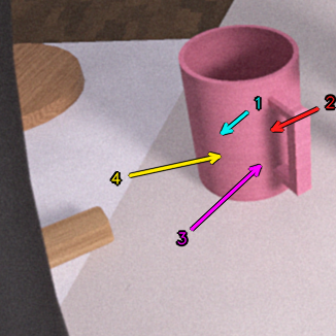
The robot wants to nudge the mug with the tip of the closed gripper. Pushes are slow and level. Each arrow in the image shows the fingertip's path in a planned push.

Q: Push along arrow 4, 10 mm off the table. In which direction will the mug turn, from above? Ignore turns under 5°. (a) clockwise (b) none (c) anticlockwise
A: a

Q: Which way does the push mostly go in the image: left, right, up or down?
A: right

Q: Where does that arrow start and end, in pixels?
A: From [130, 175] to [218, 156]
